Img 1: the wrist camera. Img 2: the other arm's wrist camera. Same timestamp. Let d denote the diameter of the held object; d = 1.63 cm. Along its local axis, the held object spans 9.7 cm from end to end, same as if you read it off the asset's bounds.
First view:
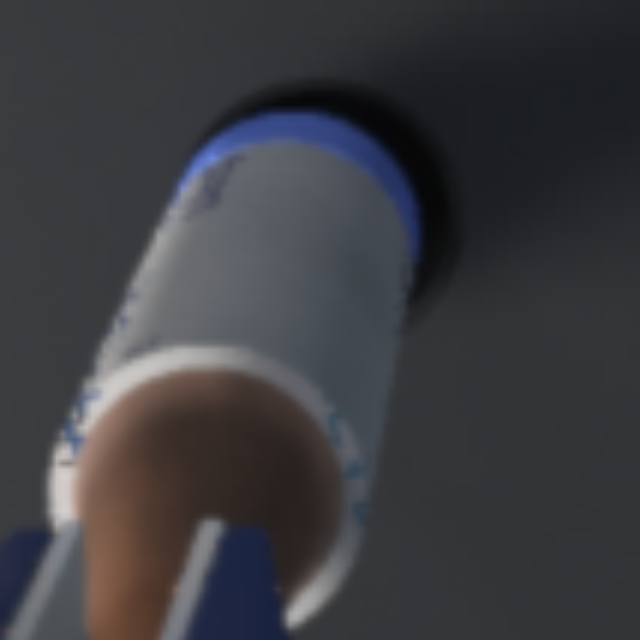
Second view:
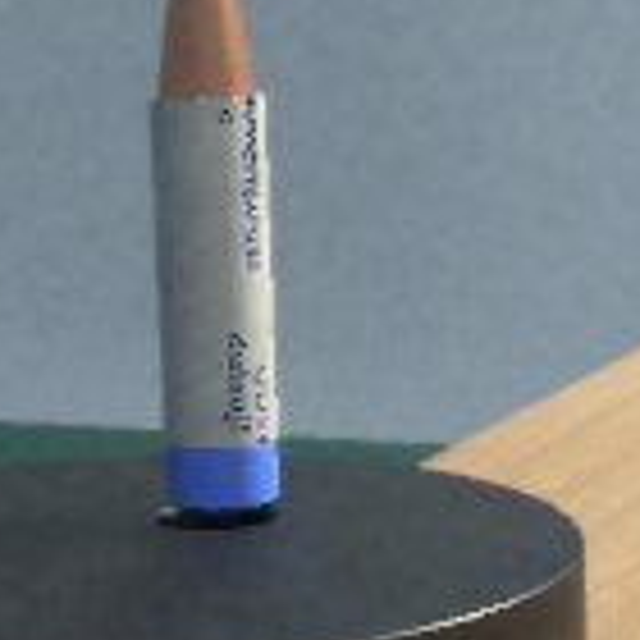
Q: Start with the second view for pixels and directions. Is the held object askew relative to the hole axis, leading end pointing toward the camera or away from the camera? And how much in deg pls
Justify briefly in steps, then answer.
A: If it were straight, the held object would be seen about 78° from end-on
It's seen about 78° from end-on
Its rear end leans 78 - 78 = 0°
Answer: 0°

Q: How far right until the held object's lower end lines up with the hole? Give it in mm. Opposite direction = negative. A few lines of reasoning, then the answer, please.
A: Leading end at (222, 503), hole at (213, 515)
Gap along the axis ≈ 1.7 mm
Pushed straight in, it lands at (223, 515)
Its miss has a component of 10.4 px right
Scale that way ≈ 6.88 px/mm
Offset = 10.4 / 6.88 = 1.5 mm
Answer: -1.5
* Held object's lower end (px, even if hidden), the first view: (296, 229)
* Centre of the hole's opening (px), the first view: (320, 219)
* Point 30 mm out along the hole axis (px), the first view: (282, 332)
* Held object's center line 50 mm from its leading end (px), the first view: (224, 448)
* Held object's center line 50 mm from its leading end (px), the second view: (208, 158)
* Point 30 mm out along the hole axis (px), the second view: (204, 311)
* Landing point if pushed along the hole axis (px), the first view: (298, 223)
